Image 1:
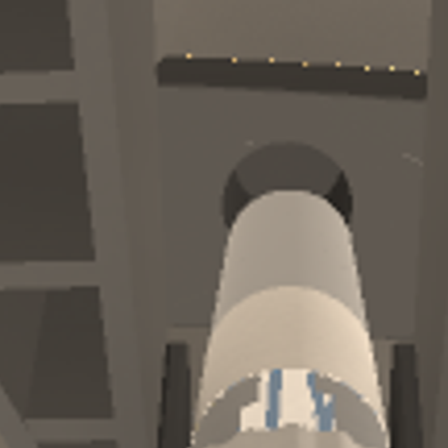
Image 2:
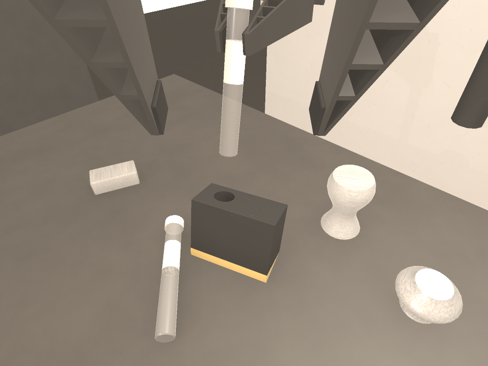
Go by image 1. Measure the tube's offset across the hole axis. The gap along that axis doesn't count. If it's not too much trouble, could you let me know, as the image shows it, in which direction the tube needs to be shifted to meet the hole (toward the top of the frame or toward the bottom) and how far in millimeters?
Toward the bottom of the frame, 1.2 mm
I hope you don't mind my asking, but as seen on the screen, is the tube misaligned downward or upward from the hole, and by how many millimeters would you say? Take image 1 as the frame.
Upward, 1.2 mm
